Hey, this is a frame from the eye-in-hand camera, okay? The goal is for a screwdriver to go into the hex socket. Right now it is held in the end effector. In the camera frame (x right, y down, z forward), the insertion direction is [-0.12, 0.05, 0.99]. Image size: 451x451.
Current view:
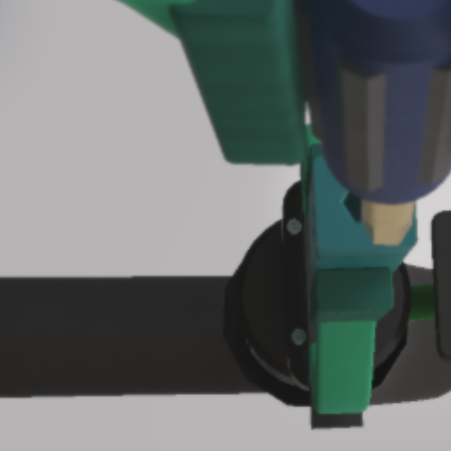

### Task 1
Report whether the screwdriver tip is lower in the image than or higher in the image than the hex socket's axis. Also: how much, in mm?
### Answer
Lower, 9.7 mm

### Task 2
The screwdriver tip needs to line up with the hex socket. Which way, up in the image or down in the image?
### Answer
Up

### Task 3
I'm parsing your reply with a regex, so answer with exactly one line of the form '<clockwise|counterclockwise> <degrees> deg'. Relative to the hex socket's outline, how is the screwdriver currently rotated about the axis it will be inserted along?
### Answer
clockwise 4 deg

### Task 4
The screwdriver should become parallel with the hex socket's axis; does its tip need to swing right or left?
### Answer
Left

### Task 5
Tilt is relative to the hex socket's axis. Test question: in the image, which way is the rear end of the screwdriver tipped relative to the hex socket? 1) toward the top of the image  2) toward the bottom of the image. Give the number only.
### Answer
1

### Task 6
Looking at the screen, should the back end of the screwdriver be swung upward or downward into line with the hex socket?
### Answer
downward

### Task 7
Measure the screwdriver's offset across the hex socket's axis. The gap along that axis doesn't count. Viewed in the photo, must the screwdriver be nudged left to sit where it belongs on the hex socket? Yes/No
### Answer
Yes

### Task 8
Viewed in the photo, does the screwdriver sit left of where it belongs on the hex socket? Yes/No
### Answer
No

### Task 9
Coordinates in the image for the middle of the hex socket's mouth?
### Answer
[366, 201]

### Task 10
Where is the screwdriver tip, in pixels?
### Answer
[386, 224]

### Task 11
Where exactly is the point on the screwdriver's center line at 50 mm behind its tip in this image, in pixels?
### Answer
[392, 102]

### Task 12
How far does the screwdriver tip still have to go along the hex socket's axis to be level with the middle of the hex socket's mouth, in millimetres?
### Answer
Hard to tell from nearly end-on: roughly 23 to 45 mm. A look from the side would help.

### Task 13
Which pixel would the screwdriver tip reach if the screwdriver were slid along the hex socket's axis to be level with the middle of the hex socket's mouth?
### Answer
[371, 251]
